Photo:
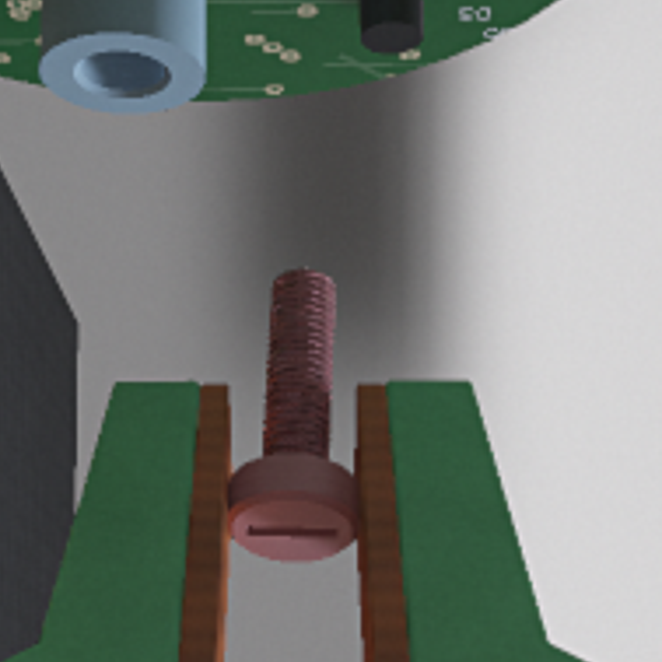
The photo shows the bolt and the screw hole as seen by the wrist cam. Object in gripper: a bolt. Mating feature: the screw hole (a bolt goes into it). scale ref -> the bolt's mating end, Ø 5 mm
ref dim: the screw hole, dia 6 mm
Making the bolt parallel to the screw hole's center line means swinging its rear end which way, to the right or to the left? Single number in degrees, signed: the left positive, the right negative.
-3

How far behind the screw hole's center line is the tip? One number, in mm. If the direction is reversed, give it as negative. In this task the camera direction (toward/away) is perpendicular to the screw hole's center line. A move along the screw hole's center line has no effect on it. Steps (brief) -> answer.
Tip at (303, 287), screw hole at (122, 75)
Gap along the axis ≈ 10.2 mm
Pushed straight in, it lands at (302, 164)
Its miss has a component of 85.1 px away from the viewer
Scale that way ≈ 6.24 px/mm
Offset = 85.1 / 6.24 = 13.6 mm
Final answer: +13.6

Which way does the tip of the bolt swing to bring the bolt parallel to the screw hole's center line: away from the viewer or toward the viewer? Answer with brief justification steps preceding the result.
If it were straight, the bolt would be seen about 69° from end-on
It's seen about 51° from end-on
Its rear end leans 69 - 51 = 18° toward the viewer, so its tip points away from the viewer
Final answer: toward

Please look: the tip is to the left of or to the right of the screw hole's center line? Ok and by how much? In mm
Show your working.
Tip at (303, 287), screw hole at (122, 75)
Gap along the axis ≈ 10.2 mm
Pushed straight in, it lands at (302, 164)
Its miss has a component of 180.5 px to the right
Scale that way ≈ 13.51 px/mm
Offset = 180.5 / 13.51 = 13.4 mm
Final answer: 13.4 mm right
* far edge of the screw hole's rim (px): (124, 95)
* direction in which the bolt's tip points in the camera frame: [0.04, -0.86, 0.50]
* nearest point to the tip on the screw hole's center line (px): (119, 212)
